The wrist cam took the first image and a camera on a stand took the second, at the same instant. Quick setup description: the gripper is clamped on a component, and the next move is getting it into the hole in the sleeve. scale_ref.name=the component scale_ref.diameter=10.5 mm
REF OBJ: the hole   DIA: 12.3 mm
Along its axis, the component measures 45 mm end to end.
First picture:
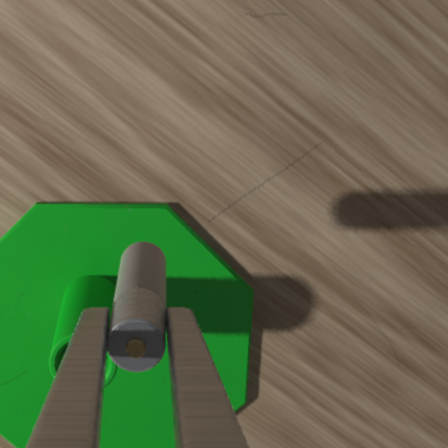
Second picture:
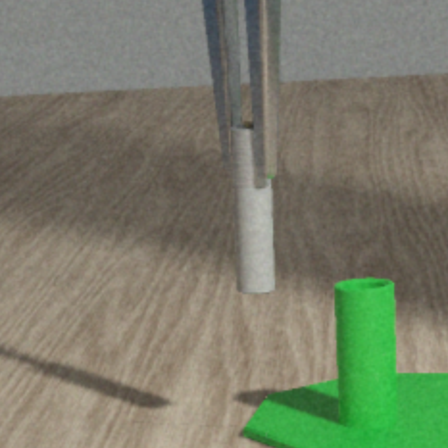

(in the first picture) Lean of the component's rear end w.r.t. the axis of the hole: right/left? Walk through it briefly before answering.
Tip at (143, 262)
30 mm back along its center line: (138, 314)
If it were straight, that would be at (144, 315)
The difference has a component of 5.8 px left
At about 5.16 px/mm, that's 5.8 / 5.16 = 1.1 mm
Its rear end leans asin(1.1 / 30) = 2° that way, so its tip points right
Final answer: left
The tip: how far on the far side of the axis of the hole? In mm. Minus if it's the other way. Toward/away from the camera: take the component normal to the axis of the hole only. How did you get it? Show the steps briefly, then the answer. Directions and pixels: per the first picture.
The first picture: tip at (143, 262), hole at (83, 364)
The second picture: tip at (255, 290), hole at (363, 283)
Let g be the gap along the axis, d the offset away from the first picture's camera, and s the offset to the right in the first picture
s ≈ 12.4 mm
In the first picture it looks -24.7 mm out along the axis: 0.46 g + 0.88 d - 0.06 s = -24.7
In the second picture it looks -0.5 mm out along the axis: 0.98 g + 0.1 d + 0.16 s = -0.5
Solving: g = 0.3 mm, d = -27.4 mm
Final answer: -27.4
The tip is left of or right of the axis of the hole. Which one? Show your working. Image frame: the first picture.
Tip at (143, 262), hole at (83, 364)
Gap along the axis ≈ 0.3 mm
Pushed straight in, it lands at (143, 262)
Its miss has a component of 52.6 px right
Scale that way ≈ 4.25 px/mm
Offset = 52.6 / 4.25 = 12.4 mm
Final answer: right
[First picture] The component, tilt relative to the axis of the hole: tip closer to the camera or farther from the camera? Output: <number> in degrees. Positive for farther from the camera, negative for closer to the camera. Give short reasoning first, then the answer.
If it were straight, the component would be seen about 20° from end-on
It's seen about 20° from end-on
Its rear end leans 20 - 20 = 0°
Final answer: 0
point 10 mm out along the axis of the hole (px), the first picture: (80, 384)
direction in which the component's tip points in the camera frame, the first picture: [0.04, -0.34, 0.94]
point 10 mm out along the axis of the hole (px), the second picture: (362, 247)
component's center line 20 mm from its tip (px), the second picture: (253, 217)
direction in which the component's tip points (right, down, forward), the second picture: [0.03, 0.92, 0.38]
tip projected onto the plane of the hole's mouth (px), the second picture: (255, 291)
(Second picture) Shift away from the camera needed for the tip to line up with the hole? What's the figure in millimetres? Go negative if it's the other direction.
3.4
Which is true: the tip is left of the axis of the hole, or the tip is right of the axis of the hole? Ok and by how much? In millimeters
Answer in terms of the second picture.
29.7 mm left
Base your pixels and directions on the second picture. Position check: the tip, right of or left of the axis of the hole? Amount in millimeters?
29.7 mm left
